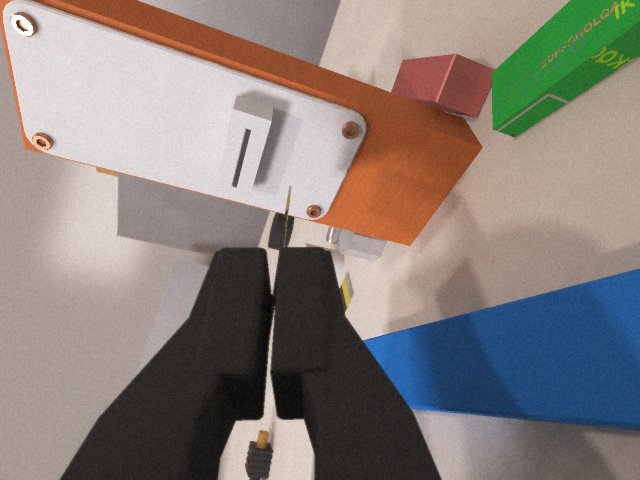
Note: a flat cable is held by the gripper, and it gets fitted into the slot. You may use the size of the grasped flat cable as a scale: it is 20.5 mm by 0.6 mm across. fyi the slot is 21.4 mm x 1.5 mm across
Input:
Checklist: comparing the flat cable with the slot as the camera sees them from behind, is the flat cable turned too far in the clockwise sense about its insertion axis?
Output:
No

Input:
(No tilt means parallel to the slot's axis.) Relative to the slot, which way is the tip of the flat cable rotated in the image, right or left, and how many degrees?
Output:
Right, 4 degrees

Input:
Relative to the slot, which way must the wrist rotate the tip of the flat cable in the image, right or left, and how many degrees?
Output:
Left, 4 degrees

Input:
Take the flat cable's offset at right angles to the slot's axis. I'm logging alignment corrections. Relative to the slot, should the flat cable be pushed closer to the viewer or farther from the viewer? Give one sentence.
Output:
It should be pushed closer to the viewer.

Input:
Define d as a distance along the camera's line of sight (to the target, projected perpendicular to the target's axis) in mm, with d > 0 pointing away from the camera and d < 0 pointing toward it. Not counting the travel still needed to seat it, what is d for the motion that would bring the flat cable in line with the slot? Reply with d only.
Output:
-3

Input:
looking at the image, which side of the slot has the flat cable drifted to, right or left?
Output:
right

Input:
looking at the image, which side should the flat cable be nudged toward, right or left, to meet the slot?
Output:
left

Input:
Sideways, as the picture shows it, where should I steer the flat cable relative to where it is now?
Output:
Further left

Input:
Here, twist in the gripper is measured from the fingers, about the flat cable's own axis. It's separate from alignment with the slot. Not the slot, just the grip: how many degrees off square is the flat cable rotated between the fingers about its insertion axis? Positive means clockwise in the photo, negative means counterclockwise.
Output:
8°

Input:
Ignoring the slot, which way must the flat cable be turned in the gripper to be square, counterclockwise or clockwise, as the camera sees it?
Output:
It must be turned counterclockwise in the gripper.

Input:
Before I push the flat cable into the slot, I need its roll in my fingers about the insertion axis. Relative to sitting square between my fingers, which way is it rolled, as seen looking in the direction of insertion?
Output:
Clockwise
